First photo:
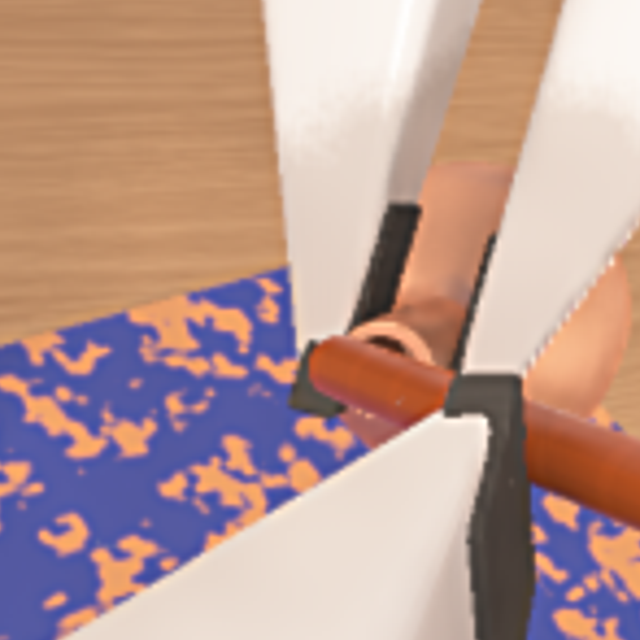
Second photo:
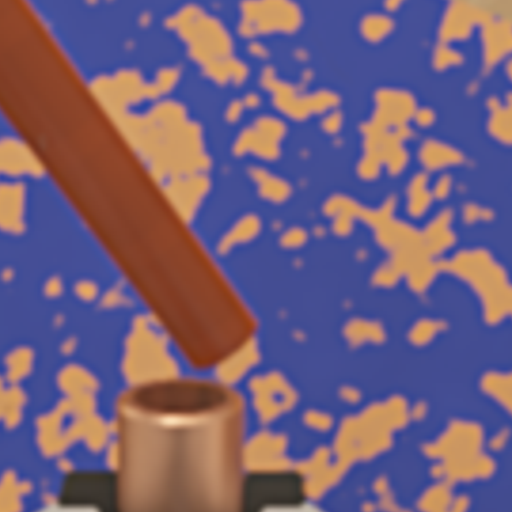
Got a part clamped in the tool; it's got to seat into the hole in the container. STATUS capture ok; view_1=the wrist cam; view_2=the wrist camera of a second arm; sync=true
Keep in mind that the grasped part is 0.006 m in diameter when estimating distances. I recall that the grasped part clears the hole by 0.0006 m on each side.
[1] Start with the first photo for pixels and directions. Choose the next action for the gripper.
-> Swing the part's rear end 34° to the left and 3° toward the top of the picture, pivoting on its tip. Move the part 3 mm to the right and 1 mm toward the bottom of the picture. Then slide it straight in.
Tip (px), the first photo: [338, 366]
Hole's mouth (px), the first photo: [382, 372]
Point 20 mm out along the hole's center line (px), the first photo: [335, 400]
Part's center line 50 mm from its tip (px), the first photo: [607, 471]
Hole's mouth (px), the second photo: [180, 396]
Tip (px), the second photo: [224, 344]
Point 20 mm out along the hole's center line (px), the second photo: [177, 135]
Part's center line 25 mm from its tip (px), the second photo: [23, 70]
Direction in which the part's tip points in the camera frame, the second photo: [0.55, 0.74, 0.39]
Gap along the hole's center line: 4 mm
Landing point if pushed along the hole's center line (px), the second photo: [224, 397]
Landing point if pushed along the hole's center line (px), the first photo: [348, 360]
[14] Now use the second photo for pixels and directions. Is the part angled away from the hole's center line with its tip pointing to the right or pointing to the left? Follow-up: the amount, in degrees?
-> Right, 34°
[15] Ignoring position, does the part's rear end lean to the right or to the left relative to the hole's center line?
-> Left
